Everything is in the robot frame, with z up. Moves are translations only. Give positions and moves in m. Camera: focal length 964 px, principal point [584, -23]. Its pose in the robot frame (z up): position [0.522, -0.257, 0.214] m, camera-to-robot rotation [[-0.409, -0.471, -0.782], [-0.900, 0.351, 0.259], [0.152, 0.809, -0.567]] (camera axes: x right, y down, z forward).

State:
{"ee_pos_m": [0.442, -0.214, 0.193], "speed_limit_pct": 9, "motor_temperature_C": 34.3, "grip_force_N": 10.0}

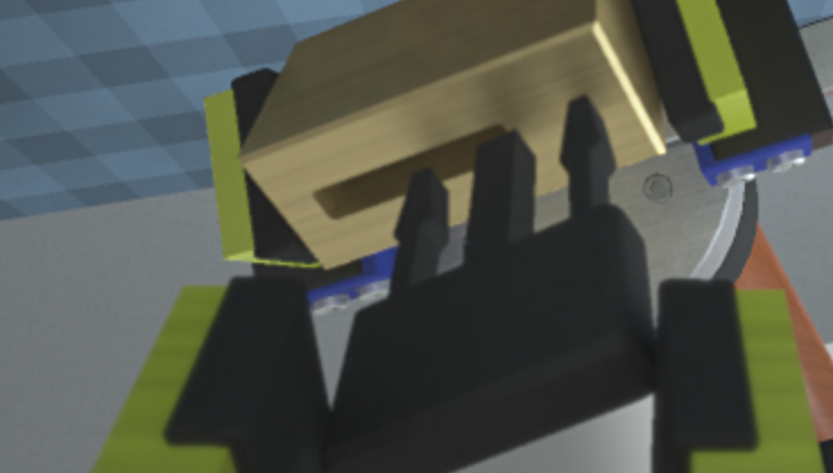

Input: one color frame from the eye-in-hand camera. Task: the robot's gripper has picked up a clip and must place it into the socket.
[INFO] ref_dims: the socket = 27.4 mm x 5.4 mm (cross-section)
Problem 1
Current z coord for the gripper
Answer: 0.193
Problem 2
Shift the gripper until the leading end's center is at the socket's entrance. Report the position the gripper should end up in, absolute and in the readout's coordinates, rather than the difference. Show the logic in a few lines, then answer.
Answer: Now at [0.442, -0.214, 0.193]
Move by [-0.001, 0.014, -0.002]
x: 0.442 - 0.001 = 0.441
y: -0.214 + 0.014 = -0.200
z: 0.193 - 0.002 = 0.191
=> [0.441, -0.200, 0.191]
